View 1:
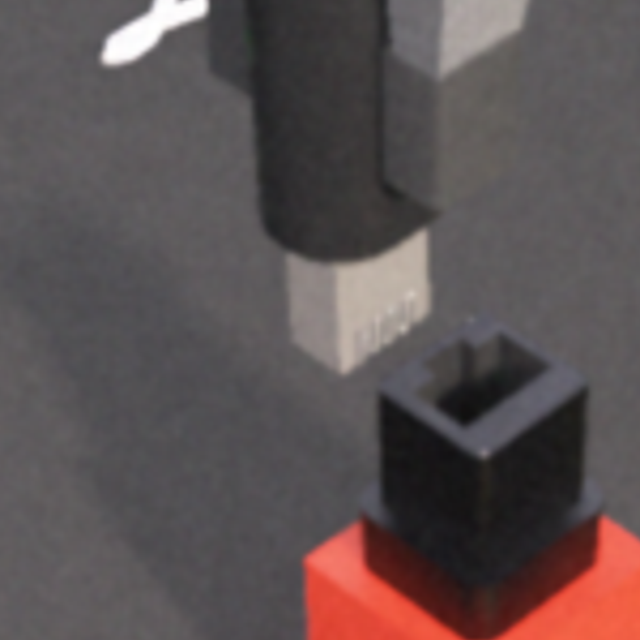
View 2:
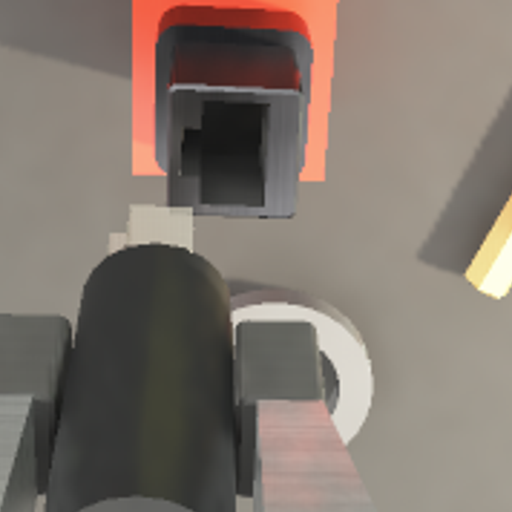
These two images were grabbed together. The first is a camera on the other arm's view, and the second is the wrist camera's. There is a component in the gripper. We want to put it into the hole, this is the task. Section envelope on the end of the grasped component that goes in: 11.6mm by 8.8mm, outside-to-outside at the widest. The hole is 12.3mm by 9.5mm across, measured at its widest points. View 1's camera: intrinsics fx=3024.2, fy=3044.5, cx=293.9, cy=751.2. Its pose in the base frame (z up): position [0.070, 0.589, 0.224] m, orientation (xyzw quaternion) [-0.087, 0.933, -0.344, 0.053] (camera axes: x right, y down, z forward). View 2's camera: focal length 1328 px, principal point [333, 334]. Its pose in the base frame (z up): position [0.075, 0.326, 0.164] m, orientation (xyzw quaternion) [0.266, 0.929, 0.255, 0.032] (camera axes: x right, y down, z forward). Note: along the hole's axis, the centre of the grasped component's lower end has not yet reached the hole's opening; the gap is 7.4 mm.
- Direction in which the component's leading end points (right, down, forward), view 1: [0.05, 0.64, 0.77]
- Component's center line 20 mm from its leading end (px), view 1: [353, 161]
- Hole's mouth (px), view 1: [482, 379]
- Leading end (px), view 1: [360, 329]
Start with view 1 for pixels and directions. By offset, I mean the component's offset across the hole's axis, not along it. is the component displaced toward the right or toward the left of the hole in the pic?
toward the left
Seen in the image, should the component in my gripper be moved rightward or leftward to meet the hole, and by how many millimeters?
Rightward, 12 mm
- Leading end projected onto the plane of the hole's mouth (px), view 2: [164, 225]
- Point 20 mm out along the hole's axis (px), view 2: [236, 231]
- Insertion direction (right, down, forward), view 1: [0.04, 0.65, 0.76]
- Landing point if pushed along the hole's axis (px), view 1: [362, 387]
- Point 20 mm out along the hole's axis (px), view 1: [484, 216]
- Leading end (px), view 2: [162, 254]
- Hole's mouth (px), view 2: [233, 154]
